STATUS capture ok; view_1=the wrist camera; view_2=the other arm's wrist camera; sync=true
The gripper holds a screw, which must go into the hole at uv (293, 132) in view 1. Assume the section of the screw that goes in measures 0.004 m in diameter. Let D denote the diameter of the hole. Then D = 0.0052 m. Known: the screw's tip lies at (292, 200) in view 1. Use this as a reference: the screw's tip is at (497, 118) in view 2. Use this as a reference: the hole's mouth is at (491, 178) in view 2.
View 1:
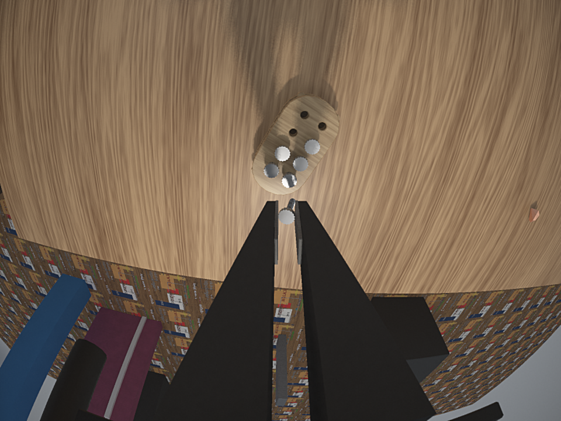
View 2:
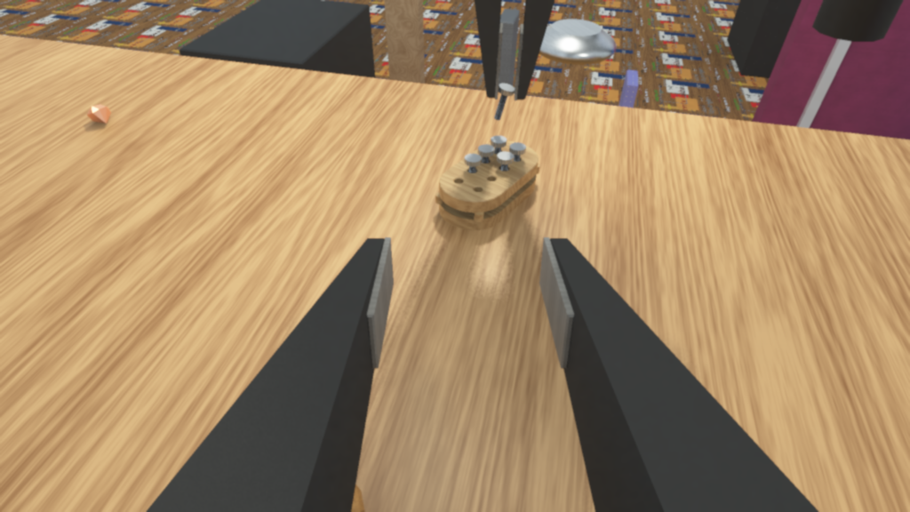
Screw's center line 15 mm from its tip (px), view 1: (288, 212)
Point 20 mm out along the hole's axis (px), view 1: (294, 141)
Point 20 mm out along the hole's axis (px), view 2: (493, 146)
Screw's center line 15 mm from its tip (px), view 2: (504, 95)
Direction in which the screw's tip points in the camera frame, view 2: [-0.22, 0.71, 0.67]
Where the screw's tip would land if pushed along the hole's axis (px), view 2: (495, 143)
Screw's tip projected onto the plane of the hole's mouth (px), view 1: (291, 189)

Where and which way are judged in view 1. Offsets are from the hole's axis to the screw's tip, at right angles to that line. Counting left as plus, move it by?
-5.5 mm

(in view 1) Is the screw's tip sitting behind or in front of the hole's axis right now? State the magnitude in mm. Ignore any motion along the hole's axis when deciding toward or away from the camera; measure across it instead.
39.0 mm behind

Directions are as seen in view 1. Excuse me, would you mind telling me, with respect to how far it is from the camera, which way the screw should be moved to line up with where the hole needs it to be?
Nearer the camera

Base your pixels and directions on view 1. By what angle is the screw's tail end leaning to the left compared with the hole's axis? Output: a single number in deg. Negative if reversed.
12

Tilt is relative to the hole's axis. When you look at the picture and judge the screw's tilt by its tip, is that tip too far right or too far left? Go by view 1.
The tip is too far right.

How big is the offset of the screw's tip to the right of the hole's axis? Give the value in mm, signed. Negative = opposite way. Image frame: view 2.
0.7

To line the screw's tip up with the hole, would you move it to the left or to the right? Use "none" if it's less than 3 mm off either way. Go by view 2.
none
